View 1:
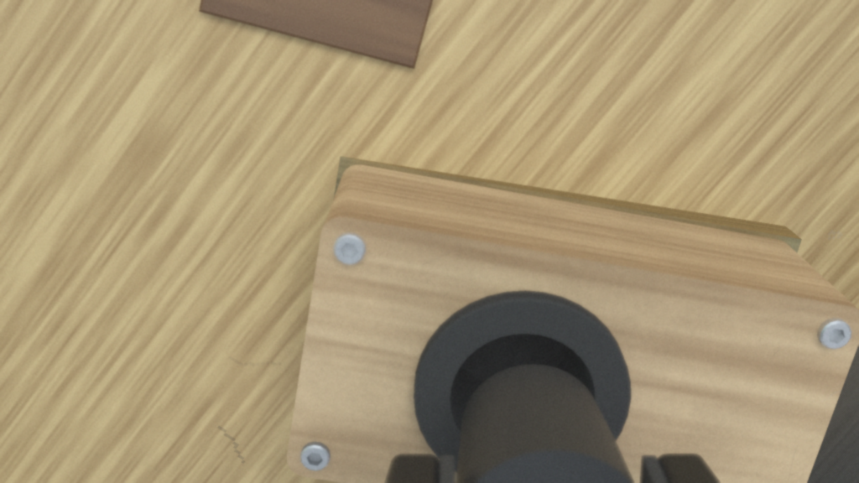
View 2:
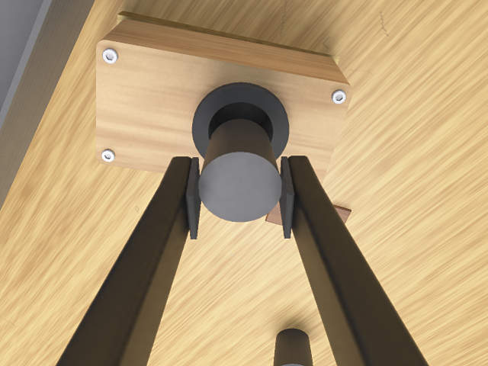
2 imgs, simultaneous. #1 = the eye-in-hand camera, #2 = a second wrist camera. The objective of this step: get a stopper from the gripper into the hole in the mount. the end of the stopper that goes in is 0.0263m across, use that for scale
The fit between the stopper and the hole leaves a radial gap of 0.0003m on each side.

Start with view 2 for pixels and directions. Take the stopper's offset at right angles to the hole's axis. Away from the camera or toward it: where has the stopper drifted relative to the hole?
Away from it

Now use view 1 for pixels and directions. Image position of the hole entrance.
[522, 399]

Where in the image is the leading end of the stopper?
[530, 426]

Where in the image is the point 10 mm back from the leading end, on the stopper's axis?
[536, 458]

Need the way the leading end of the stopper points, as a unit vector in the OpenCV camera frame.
[0.01, -0.33, 0.94]

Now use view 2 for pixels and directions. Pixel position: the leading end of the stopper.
[239, 147]

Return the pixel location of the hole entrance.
[240, 132]

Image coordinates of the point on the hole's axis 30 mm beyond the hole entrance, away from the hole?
[241, 169]

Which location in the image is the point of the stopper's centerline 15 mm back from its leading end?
[239, 166]

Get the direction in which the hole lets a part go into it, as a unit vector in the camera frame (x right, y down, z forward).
[-0.01, -0.54, 0.84]

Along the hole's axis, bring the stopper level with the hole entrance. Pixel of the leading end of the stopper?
[239, 134]

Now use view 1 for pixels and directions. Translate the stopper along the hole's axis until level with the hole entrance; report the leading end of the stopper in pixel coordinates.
[524, 395]

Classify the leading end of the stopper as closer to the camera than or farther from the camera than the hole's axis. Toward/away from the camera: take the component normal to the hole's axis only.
closer

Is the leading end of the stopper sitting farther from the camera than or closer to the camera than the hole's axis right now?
closer
